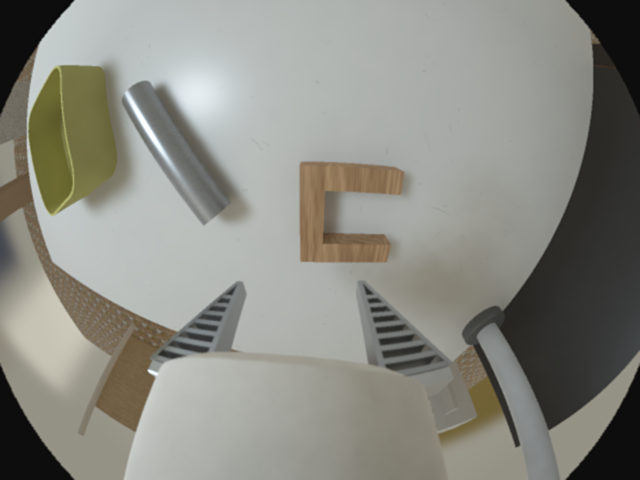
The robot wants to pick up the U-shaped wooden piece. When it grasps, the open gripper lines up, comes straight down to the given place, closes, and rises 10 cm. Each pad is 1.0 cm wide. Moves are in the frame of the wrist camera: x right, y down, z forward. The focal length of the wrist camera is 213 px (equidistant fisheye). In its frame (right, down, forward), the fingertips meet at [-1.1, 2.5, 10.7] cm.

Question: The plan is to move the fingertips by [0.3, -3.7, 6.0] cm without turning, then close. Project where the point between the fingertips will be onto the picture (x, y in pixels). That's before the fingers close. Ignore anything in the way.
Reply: [310, 225]

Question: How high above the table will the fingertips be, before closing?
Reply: 2.2 cm

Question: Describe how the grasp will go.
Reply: The fingers miss it, and close on air.

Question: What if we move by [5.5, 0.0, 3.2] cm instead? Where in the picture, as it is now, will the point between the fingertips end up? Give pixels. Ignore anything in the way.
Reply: [384, 276]

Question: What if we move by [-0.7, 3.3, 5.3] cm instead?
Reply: [298, 314]

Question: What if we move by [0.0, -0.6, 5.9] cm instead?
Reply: [306, 264]

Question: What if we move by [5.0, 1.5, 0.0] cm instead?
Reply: [391, 312]
